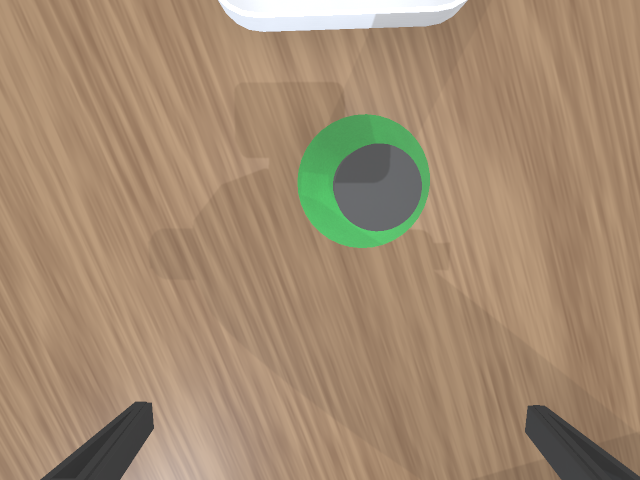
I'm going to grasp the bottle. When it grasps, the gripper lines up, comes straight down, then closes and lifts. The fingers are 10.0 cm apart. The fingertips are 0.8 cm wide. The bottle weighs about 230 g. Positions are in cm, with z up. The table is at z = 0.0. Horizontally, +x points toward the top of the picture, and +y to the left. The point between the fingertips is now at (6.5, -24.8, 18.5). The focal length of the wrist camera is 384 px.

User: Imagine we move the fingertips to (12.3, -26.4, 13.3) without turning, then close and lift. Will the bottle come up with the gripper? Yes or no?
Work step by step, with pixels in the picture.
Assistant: Open fingertips: (244, 188) and (511, 189)
Their height above the table: 13.3 cm
Way in: clear.
The fingers overlap it by 2.1 cm from their tips.
Width at the pads: 2.8 cm
Once gripped, the pads press on it head-on.
Weight: about 230 g
Center of mass: (355, 180), 0.1 cm horizontally from the middle of where it's gripped
The pads can hold that.
Answer: Yes

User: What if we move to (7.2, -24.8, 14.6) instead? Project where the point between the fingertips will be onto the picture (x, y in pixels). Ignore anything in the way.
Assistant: (334, 330)

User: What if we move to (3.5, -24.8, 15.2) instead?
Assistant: (336, 434)

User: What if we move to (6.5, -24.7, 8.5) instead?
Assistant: (331, 295)

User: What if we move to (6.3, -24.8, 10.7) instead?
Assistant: (332, 314)

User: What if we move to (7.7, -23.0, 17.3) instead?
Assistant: (276, 351)

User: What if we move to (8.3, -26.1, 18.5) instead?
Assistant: (389, 354)

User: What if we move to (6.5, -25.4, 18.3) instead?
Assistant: (360, 411)
